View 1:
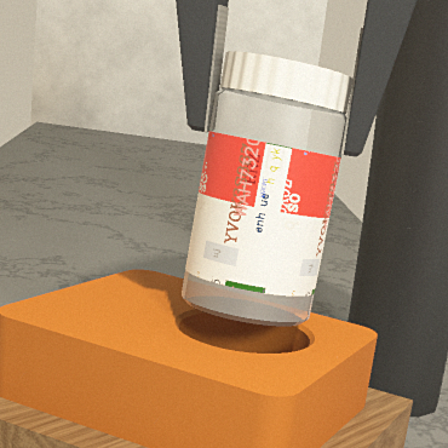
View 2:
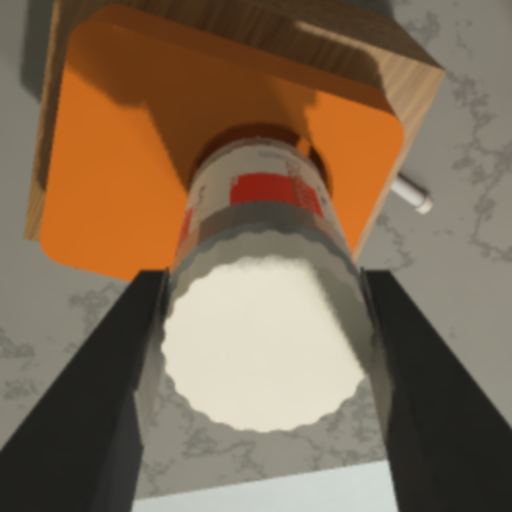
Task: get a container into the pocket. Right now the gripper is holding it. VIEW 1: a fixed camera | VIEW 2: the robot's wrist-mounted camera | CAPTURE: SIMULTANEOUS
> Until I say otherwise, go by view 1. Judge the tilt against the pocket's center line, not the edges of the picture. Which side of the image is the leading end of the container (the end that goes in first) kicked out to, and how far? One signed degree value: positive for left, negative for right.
3°

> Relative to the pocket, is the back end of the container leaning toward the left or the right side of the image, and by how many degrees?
Toward the right side, 3 degrees
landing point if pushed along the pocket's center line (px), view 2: [257, 193]
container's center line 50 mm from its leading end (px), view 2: [262, 268]
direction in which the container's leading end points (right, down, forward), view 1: [-0.20, 0.96, 0.19]
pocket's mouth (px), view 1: [245, 328]
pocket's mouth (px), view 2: [260, 190]
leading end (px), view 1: [244, 310]
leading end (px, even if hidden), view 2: [257, 202]
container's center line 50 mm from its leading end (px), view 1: [270, 174]
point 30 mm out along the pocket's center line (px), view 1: [256, 249]
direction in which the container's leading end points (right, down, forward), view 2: [-0.04, -0.41, 0.91]
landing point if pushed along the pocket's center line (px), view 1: [242, 329]

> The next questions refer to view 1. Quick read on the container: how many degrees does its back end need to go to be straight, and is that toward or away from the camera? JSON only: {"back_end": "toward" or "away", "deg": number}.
{"back_end": "toward", "deg": 6}

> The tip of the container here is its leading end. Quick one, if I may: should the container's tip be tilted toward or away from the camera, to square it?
Away
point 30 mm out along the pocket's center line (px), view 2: [260, 232]
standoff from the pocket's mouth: 7 mm

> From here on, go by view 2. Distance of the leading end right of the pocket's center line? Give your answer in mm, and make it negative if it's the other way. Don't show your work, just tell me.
-1

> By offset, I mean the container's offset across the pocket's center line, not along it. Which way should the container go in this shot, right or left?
It should go right.
